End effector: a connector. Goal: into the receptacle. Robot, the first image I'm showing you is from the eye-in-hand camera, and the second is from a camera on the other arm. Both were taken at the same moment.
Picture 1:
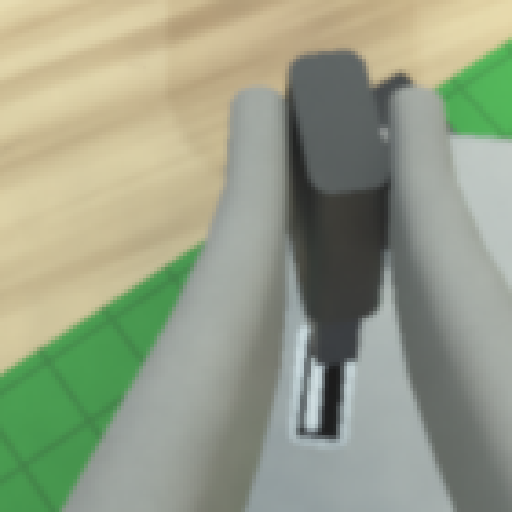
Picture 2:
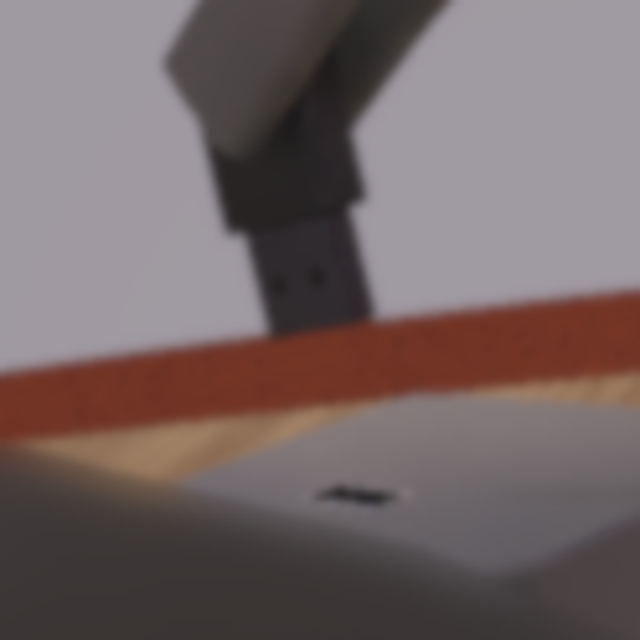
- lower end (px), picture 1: (326, 312)
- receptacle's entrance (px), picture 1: (323, 385)
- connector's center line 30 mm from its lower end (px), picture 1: (336, 146)
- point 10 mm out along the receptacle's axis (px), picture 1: (324, 348)
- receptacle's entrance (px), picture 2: (356, 497)
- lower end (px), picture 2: (323, 328)
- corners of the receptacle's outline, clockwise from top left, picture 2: (306, 498), (339, 485), (408, 495), (375, 508)
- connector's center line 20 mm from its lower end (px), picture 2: (279, 147)
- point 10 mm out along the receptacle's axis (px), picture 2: (339, 409)
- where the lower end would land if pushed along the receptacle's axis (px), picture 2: (356, 496)
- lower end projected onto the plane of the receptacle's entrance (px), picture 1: (323, 384)
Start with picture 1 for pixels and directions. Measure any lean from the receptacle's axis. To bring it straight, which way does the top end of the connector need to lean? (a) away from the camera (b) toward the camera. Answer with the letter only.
b
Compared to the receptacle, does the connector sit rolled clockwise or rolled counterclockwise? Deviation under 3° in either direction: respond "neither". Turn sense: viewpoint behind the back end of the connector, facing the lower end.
counterclockwise
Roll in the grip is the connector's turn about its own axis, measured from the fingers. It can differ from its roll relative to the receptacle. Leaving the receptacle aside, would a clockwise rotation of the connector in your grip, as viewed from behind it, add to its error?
No
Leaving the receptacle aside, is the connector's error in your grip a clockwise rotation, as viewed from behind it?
No
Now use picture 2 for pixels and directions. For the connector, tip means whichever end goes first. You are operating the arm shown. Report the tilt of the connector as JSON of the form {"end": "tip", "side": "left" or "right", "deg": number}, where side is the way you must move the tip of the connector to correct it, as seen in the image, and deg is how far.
{"end": "tip", "side": "left", "deg": 3}
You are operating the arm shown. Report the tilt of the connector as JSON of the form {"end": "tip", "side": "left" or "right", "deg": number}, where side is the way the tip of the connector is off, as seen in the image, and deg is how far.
{"end": "tip", "side": "right", "deg": 3}
